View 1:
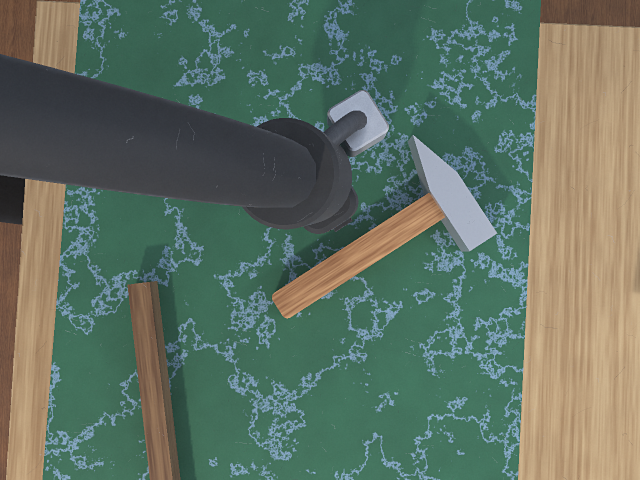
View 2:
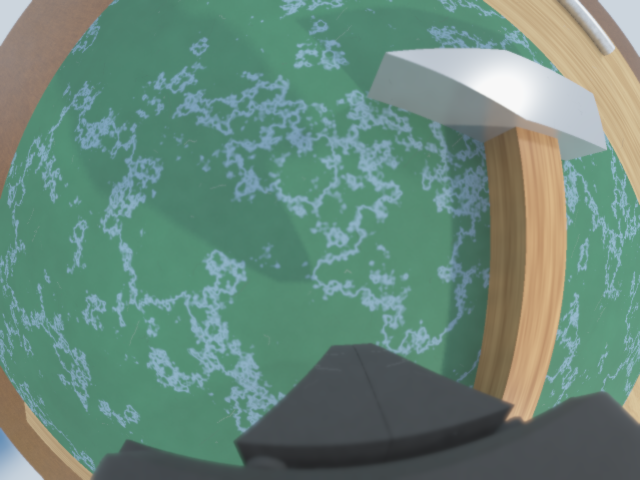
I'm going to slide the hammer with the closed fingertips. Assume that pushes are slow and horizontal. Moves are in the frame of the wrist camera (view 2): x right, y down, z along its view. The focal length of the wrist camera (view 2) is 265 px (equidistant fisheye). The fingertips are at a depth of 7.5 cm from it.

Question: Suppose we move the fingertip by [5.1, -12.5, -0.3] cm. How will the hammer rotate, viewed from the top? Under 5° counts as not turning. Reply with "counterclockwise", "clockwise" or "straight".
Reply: clockwise
